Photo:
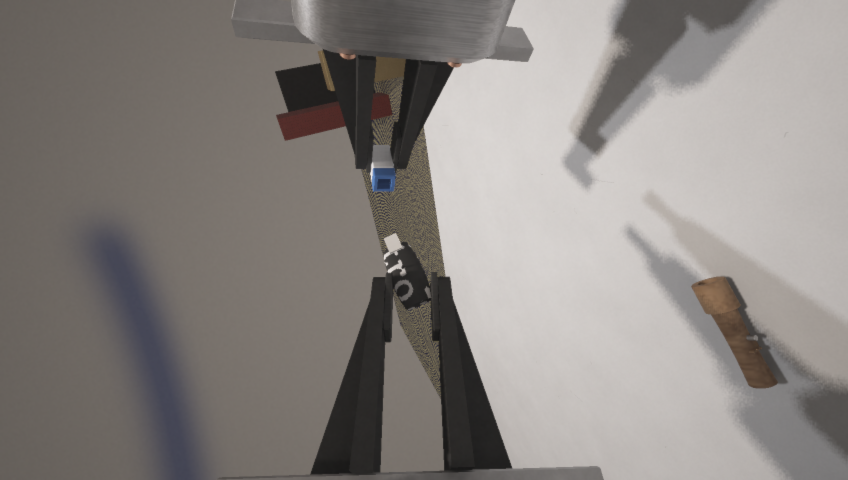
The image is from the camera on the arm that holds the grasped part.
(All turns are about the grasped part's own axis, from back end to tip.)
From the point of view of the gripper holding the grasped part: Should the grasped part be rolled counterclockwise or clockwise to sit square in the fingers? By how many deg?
clockwise, 13°

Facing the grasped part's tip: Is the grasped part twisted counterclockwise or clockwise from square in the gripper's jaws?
clockwise
